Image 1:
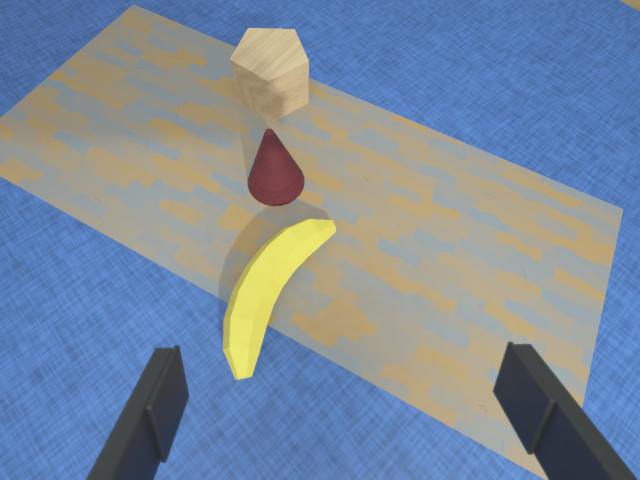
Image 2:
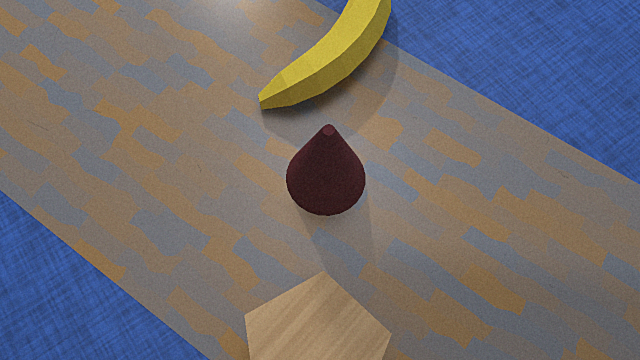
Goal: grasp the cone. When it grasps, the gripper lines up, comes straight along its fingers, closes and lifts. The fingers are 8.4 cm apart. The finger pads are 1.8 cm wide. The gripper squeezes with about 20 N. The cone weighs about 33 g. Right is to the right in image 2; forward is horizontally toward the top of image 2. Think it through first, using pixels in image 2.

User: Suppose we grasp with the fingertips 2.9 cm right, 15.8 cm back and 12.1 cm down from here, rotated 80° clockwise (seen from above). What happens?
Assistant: Open fingertips: [343, 90] and [358, 239]
Their height above the table: 2.6 cm
Way in: clear.
The fingers overlap it by 0.5 cm from their tips.
They meet a corner or a slope.
That's too steep for friction to hold.
Answer: It slips out of the fingers as they lift.
